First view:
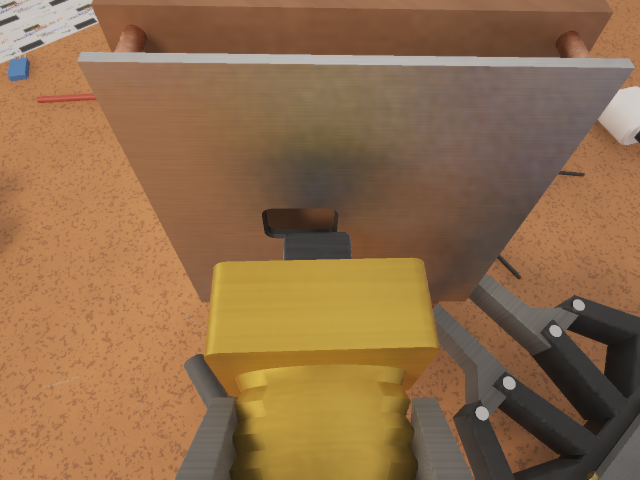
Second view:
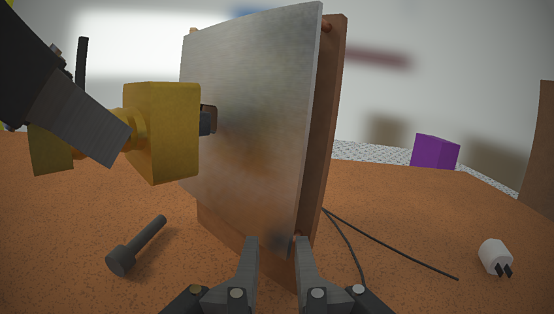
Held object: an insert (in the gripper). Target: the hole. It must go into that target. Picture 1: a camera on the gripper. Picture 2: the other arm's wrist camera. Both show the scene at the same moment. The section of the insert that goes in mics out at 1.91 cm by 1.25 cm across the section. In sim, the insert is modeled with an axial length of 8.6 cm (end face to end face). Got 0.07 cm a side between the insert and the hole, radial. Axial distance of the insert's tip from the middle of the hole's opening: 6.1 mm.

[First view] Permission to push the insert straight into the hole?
Not yet. Shift the insert 4.9 mm to the left and 1.1 mm nearer to the camera. Then guide it straight in.
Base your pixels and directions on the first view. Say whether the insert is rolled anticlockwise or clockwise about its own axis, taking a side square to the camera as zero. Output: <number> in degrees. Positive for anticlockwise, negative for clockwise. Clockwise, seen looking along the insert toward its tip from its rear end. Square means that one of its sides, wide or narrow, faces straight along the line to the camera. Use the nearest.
-2
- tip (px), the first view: (316, 243)
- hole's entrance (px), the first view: (300, 224)
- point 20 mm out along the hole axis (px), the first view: (299, 283)
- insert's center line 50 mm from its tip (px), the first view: (323, 423)
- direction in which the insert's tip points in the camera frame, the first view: [-0.04, -0.85, 0.53]
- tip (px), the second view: (201, 121)
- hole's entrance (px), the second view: (206, 118)
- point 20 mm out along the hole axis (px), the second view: (175, 119)
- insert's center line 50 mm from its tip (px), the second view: (111, 130)
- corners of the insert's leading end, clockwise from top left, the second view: (194, 109), (211, 112), (210, 135), (193, 129)
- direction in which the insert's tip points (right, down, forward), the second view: [0.63, -0.15, 0.76]
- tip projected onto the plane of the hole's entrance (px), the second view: (210, 121)
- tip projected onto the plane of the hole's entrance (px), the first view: (316, 226)
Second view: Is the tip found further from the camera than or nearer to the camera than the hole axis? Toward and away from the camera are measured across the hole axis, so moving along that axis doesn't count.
nearer
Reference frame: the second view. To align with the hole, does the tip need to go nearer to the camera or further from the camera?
further
